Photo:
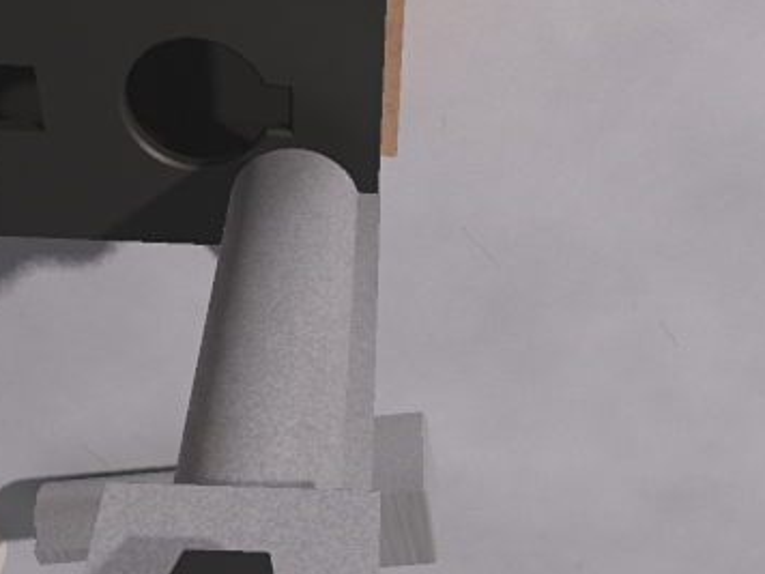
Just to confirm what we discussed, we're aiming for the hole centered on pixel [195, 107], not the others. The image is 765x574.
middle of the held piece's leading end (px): (295, 202)
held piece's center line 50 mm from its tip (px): (269, 412)
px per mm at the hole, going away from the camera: 5.3
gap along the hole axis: 10 mm
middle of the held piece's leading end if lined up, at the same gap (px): (187, 138)
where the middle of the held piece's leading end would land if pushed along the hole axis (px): (299, 170)

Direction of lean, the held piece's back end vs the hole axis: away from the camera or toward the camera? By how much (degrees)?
0 degrees

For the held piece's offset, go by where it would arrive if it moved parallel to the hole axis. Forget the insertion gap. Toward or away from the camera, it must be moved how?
Toward the camera

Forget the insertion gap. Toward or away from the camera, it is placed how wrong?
Too far away from the camera
